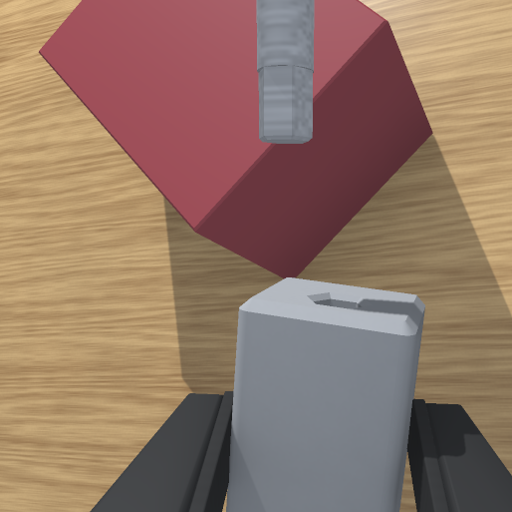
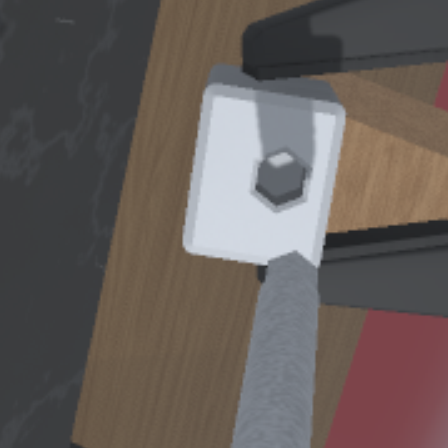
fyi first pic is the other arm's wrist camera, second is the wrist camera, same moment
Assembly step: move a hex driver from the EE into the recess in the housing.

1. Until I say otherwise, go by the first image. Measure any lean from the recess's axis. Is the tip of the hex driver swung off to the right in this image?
Yes.

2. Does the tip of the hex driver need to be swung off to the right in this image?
No.

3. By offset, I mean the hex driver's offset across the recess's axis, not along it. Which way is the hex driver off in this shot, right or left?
It's off to the left.

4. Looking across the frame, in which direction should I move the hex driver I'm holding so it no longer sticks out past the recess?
To the right.

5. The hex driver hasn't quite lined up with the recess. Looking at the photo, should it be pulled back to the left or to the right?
It should be pulled back to the right.

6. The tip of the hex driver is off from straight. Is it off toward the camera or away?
toward

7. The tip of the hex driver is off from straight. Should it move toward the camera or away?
away

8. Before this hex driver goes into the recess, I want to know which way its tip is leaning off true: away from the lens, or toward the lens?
Toward the lens
